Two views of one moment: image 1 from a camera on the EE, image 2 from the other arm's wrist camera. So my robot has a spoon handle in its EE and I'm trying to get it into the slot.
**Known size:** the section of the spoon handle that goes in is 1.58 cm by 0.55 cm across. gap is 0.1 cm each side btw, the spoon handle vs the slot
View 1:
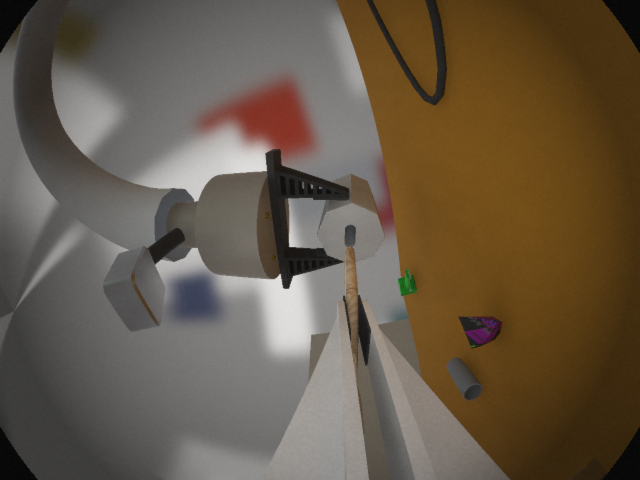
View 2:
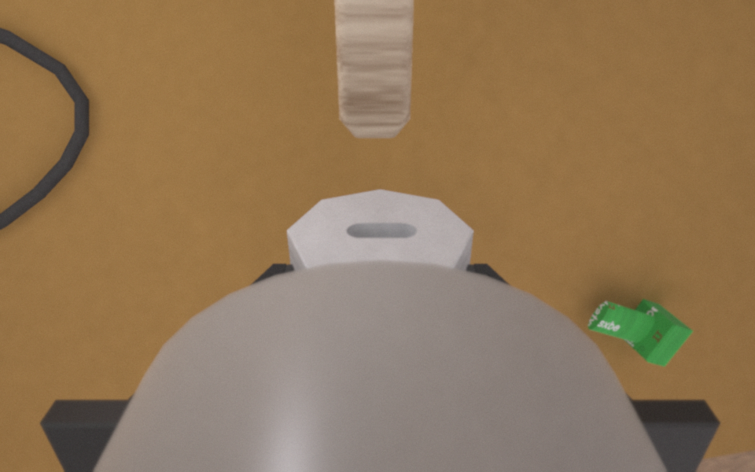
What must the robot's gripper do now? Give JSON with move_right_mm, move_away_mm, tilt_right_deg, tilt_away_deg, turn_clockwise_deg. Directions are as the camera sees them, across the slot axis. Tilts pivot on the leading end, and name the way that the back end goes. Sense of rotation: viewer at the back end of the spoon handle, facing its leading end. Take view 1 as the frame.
{"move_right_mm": 0.6, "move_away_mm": 1.6, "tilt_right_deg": -2, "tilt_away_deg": 0, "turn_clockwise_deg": 0}
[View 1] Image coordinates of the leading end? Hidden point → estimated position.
[349, 254]
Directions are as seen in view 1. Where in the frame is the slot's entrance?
[350, 236]
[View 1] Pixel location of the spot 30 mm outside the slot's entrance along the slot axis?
[350, 261]
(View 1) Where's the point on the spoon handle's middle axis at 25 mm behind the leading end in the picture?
[350, 281]
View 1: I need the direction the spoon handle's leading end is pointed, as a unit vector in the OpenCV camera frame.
[0.08, -0.50, 0.86]
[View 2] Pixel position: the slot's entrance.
[381, 230]
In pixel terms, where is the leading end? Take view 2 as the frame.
[374, 135]
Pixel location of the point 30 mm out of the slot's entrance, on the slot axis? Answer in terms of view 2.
[381, 113]
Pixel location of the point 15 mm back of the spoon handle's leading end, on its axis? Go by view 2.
[374, 66]
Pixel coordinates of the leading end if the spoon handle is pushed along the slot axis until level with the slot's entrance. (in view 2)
[375, 231]
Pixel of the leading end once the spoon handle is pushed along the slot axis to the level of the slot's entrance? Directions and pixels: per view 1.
[349, 234]
